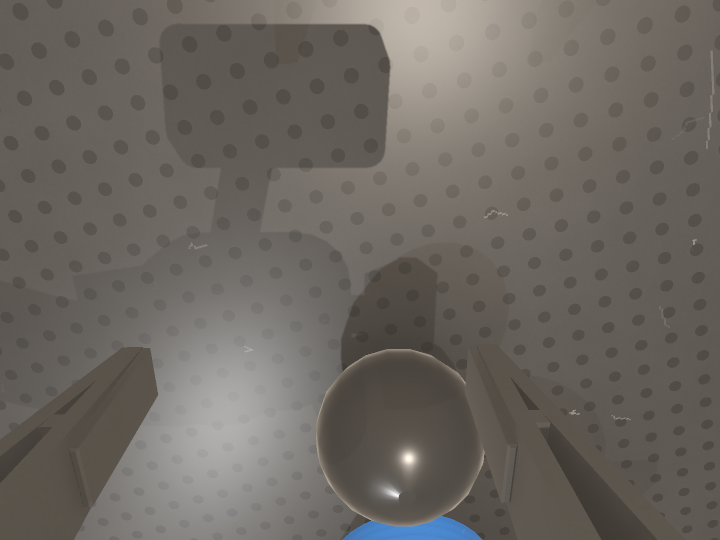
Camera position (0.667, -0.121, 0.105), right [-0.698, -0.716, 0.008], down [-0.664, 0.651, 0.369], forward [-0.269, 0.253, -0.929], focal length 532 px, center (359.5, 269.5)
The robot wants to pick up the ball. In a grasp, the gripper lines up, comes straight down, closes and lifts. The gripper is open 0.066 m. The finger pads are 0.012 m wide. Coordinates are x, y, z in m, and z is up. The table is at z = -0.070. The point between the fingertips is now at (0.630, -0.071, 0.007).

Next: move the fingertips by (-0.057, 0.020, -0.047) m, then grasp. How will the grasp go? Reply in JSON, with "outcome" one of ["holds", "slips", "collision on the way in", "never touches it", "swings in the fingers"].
{"outcome": "holds"}

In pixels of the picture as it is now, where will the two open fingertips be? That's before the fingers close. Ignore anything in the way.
(304, 437) and (503, 435)
